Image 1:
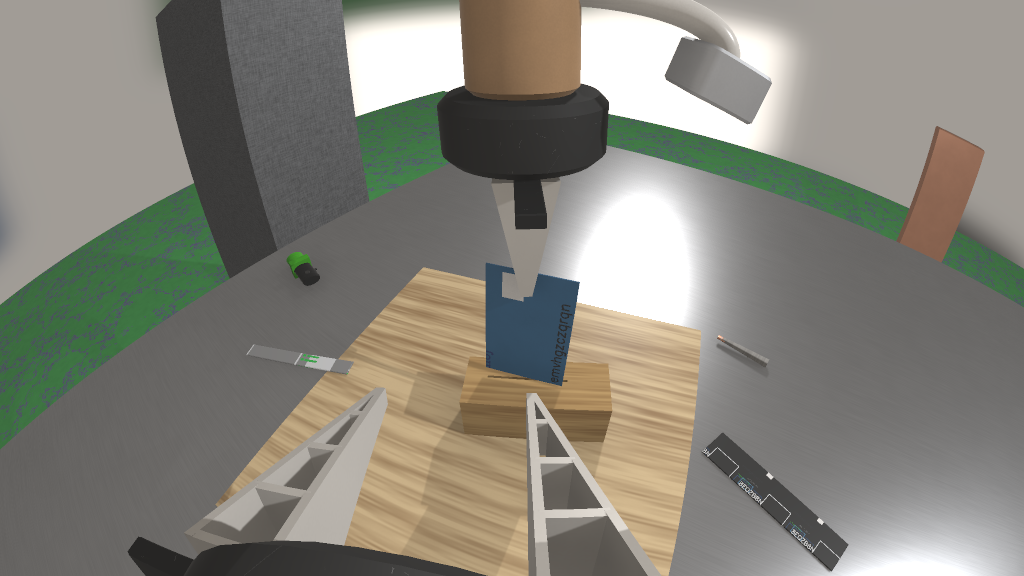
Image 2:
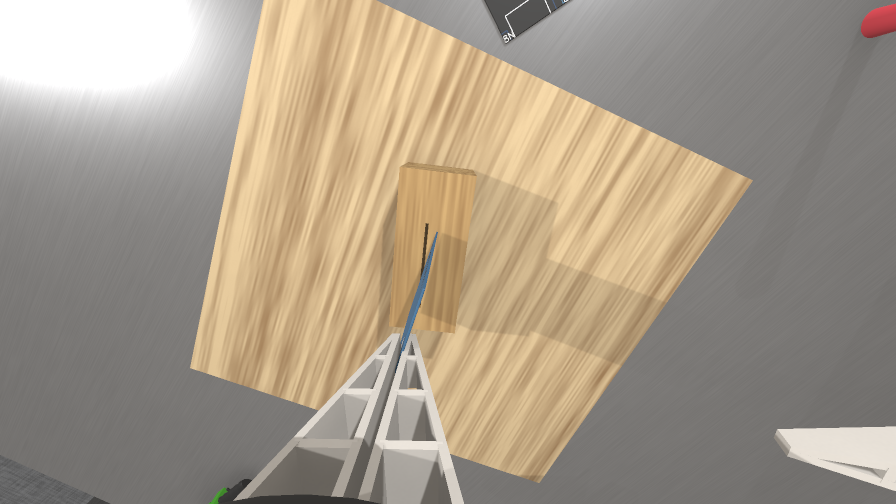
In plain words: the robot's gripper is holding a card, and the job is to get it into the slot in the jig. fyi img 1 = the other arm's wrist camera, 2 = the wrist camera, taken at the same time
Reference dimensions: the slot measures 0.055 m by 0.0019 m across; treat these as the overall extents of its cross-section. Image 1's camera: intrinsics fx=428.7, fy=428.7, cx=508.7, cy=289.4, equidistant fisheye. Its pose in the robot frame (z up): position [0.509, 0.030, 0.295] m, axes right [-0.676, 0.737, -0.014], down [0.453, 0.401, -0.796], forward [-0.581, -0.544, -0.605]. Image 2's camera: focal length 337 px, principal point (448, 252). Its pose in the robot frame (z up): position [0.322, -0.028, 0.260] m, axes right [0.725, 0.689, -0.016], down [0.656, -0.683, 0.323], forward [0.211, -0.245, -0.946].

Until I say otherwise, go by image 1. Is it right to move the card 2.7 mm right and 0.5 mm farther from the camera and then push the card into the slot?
Not yet. Swing the card's tail end 3° left, pivoting on its tip. Roll it 12° counterclockwise, as seen from its tail end. Then make that move, and slide it straight in.
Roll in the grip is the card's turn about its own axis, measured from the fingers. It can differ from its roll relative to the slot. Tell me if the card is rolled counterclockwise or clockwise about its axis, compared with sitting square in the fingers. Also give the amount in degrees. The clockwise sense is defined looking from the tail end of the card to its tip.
Clockwise, 18°
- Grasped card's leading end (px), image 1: (523, 376)
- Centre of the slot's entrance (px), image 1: (527, 378)
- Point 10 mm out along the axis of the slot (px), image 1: (527, 369)
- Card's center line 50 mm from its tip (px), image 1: (528, 321)
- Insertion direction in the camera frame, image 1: [0.01, 0.80, 0.60]
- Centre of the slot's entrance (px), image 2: (422, 267)
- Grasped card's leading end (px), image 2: (423, 273)
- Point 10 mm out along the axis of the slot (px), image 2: (421, 273)
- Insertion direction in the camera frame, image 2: [0.02, -0.32, 0.95]
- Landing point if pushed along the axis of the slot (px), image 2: (423, 271)
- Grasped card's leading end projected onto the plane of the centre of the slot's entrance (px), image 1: (523, 379)
